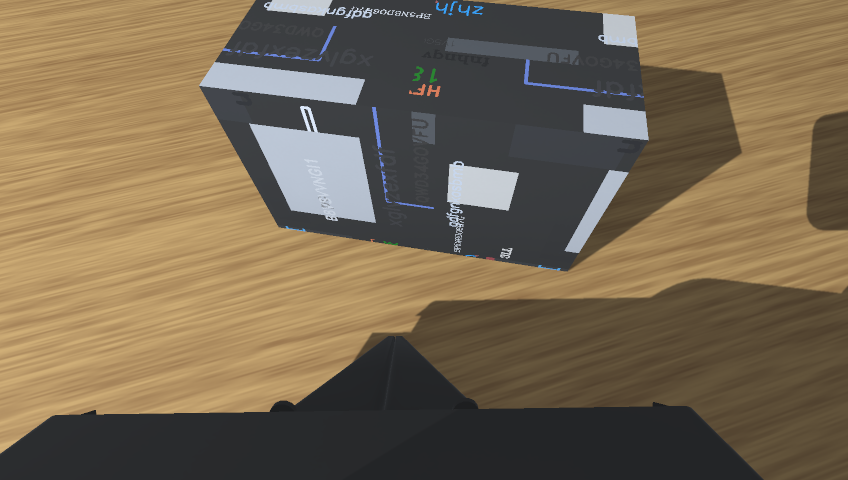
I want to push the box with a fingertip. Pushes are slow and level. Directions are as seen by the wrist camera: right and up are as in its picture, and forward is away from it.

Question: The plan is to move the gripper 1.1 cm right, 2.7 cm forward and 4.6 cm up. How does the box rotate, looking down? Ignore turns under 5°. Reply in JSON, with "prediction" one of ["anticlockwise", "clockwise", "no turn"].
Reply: {"prediction": "no turn"}

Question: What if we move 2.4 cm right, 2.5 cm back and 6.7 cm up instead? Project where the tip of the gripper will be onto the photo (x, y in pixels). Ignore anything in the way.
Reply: (481, 104)
